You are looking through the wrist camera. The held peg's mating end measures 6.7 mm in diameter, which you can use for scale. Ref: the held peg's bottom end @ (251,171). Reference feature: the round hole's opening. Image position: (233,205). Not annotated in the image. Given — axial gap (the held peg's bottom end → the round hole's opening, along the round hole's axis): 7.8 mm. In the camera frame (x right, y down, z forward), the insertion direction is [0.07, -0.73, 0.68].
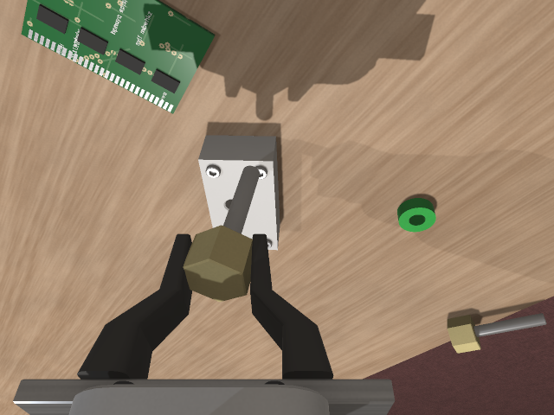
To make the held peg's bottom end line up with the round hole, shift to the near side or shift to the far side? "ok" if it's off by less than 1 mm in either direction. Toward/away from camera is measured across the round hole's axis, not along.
far side

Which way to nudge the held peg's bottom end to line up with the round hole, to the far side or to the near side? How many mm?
far side, 29.0 mm

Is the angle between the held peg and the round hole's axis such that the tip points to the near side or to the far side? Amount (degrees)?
far side, 1°

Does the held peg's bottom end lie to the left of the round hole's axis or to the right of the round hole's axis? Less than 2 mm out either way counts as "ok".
right

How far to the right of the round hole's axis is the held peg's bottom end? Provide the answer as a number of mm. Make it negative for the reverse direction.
4.9

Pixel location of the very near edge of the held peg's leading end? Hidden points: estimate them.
(252,166)

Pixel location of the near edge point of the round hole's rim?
(234,200)

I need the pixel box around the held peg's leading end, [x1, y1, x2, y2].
[244, 165, 259, 177]

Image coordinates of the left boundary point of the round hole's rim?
(225,204)

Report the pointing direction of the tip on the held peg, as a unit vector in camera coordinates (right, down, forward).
[0.17, -0.70, 0.70]

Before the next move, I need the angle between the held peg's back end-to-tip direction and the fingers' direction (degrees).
10°

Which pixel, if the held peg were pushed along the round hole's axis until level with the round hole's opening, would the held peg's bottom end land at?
(253,158)

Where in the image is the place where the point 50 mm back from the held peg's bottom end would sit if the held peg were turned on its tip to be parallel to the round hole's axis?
(232,279)
